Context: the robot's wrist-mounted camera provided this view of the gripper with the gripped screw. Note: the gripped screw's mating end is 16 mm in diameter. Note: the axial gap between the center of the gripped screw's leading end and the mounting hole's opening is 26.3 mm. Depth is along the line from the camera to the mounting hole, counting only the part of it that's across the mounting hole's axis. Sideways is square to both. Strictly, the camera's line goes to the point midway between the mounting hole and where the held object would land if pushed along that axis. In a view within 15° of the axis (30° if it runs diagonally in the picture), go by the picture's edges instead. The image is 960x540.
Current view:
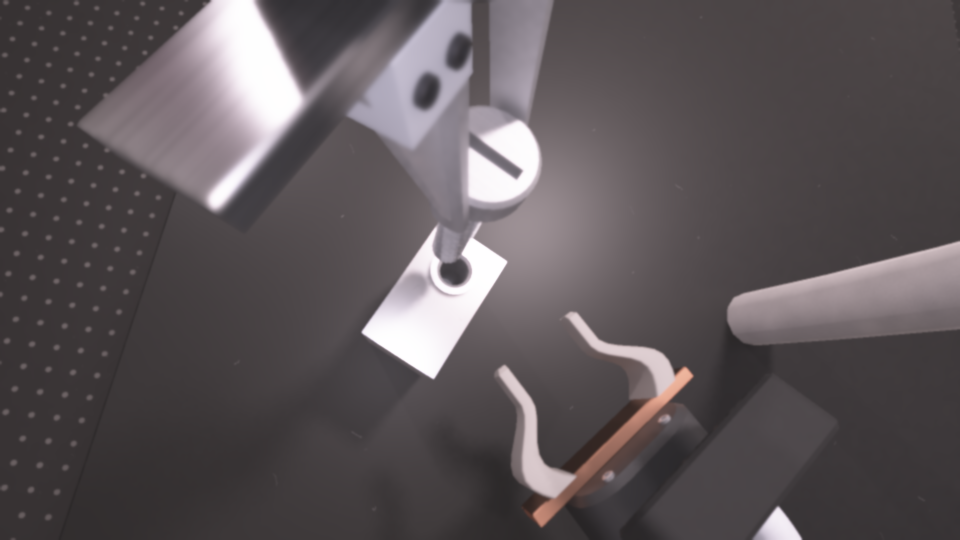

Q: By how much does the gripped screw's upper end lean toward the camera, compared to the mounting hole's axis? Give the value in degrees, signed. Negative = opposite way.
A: +1
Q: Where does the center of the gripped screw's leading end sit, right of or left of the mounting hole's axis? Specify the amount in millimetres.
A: 9.1 mm left
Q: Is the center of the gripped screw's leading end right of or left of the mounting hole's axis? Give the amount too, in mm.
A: 9.1 mm left
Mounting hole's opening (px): (454, 270)
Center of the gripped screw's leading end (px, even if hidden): (447, 248)
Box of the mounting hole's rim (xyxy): [440, 255, 469, 284]
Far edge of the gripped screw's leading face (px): (454, 236)
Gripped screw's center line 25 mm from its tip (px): (453, 233)
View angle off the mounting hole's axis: 15°
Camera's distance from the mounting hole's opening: 24.1 cm
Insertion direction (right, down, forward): [-0.20, 0.22, 0.96]
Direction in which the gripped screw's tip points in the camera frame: [-0.18, 0.20, 0.96]
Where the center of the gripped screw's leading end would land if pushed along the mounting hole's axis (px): (441, 260)
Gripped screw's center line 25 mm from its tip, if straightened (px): (454, 233)
